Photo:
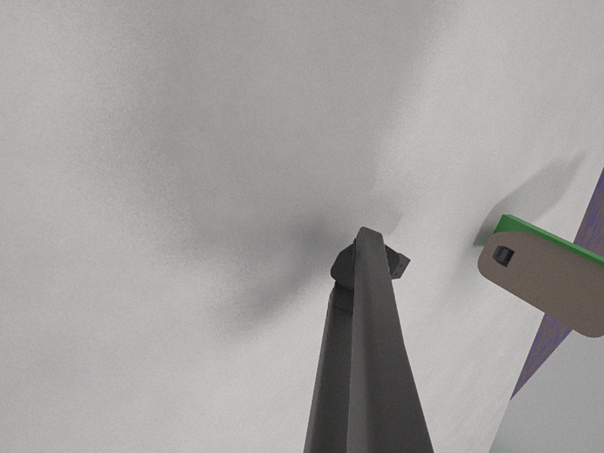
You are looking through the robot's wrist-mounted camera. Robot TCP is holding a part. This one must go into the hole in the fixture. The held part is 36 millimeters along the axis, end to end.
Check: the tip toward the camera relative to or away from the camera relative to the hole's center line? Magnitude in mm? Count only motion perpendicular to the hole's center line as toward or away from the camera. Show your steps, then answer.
Tip at (397, 263), hole at (502, 255)
Gap along the axis ≈ 85.4 mm
Pushed straight in, it lands at (493, 250)
Its miss has a component of 7.9 px away from the camera
Scale that way ≈ 2.03 px/mm
Offset = 7.9 / 2.03 = 3.9 mm
=> Away, 3.9 mm
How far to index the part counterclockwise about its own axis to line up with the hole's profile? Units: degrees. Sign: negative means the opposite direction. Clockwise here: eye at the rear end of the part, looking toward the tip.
4
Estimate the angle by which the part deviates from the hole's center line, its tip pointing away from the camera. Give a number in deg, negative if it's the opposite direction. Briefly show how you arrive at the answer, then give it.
If it were straight, the part would be seen about 34° from end-on
It's seen about 26° from end-on
Its rear end leans 34 - 26 = 8° toward the camera, so its tip points away from the camera
=> 8
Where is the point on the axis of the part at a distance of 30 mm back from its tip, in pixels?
(354, 267)
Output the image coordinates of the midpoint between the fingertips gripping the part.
(355, 264)
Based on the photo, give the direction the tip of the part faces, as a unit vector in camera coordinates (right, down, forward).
[0.62, 0.03, 0.79]
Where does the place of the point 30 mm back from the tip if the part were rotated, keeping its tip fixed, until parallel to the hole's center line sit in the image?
(344, 270)
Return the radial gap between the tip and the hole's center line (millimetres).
4.9 mm
